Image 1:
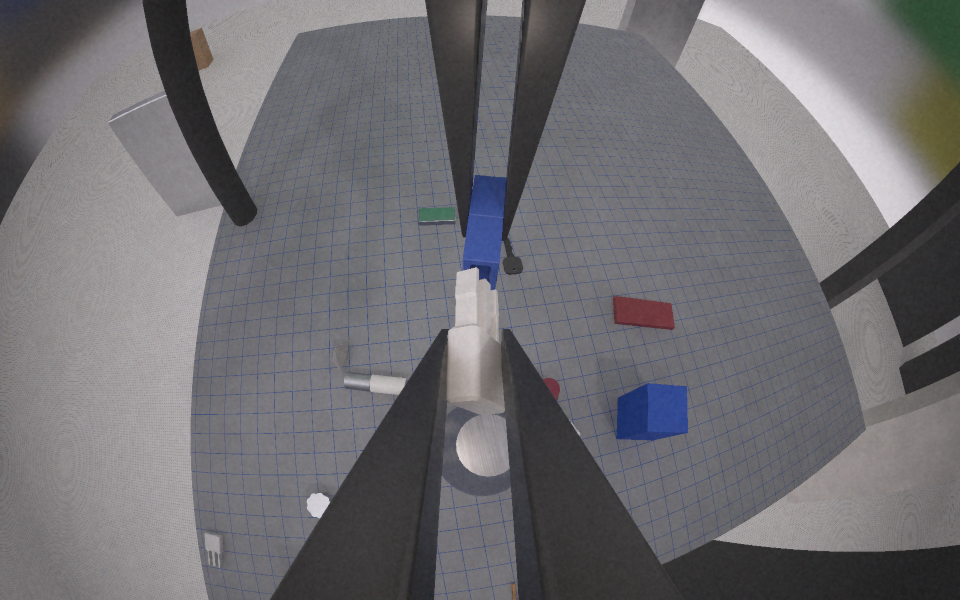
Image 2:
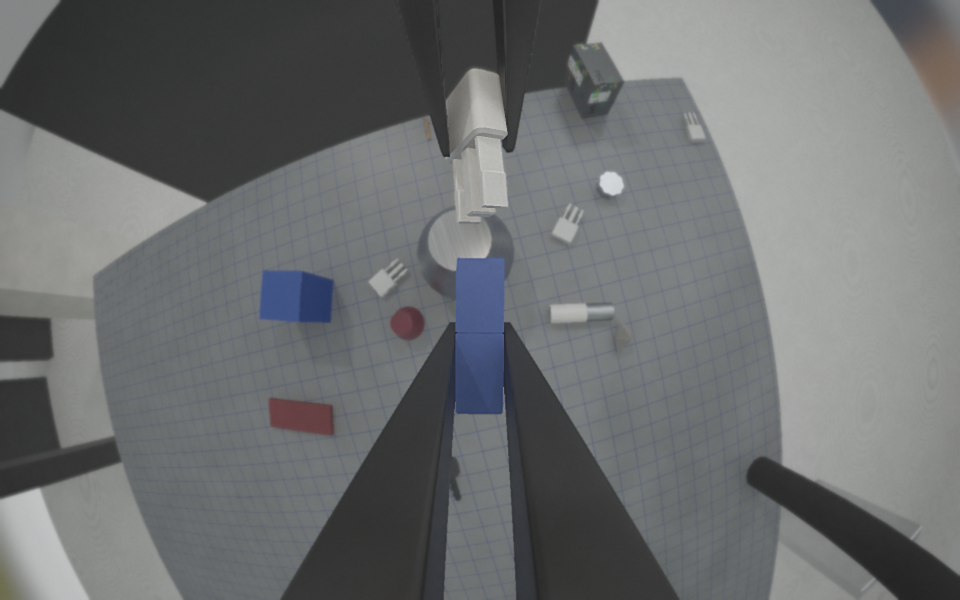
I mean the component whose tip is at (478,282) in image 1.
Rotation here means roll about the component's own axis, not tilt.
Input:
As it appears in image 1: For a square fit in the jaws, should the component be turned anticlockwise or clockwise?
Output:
Clockwise
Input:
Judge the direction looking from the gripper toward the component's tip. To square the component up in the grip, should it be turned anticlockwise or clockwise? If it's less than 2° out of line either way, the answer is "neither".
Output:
Clockwise
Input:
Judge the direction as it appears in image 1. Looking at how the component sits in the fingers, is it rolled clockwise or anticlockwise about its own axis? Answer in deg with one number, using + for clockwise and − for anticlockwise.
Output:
-25.2
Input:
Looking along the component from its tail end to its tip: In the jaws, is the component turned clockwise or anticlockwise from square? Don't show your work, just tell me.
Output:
Anticlockwise
